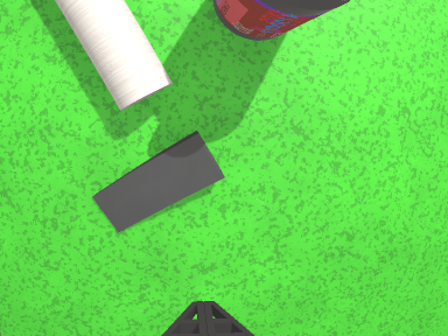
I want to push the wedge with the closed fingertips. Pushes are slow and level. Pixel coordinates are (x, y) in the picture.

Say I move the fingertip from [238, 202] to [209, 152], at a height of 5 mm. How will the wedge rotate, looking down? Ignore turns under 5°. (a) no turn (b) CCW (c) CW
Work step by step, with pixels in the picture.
In the picture, it goes mostly up.
The center of mass is at [168, 176].
The push's line passes right of the center of mass.
Pushing up, right of the center of mass, turns it counterclockwise.
Answer: b
